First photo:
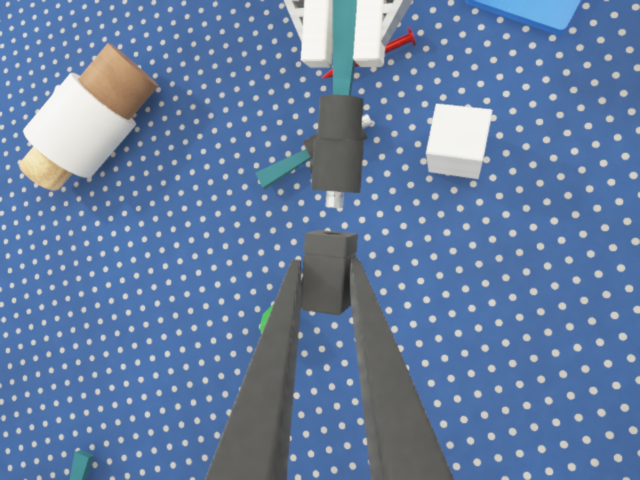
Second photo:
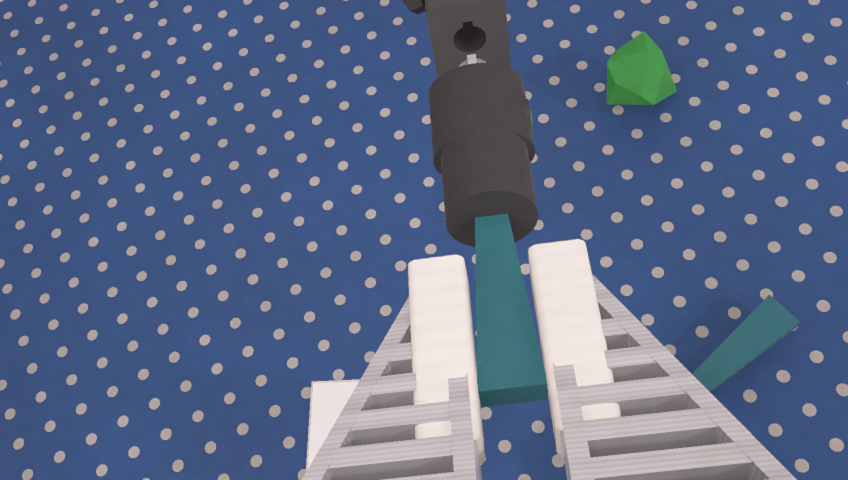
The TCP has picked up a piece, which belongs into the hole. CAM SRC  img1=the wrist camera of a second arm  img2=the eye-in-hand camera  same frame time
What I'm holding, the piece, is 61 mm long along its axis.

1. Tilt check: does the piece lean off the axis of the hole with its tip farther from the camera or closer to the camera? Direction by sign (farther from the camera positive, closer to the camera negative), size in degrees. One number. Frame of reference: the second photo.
0
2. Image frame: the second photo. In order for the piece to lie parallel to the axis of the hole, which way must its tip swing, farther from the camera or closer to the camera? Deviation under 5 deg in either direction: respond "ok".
ok
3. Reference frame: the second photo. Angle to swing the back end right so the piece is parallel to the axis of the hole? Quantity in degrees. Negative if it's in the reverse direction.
0
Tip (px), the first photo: [334, 207]
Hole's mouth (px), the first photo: [332, 233]
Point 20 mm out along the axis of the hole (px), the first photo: [336, 169]
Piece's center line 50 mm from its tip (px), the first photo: [345, 41]
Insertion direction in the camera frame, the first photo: [-0.06, 0.99, 0.11]
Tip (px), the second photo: [473, 70]
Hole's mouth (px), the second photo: [469, 39]
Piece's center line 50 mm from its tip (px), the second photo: [504, 318]
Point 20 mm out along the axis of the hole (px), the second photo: [479, 118]
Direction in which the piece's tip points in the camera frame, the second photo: [-0.05, -0.78, 0.63]
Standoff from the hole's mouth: 8.2 mm
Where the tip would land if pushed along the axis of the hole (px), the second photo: [469, 39]
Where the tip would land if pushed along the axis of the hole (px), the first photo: [332, 233]
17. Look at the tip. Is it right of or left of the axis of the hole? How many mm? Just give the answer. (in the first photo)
0.0 mm
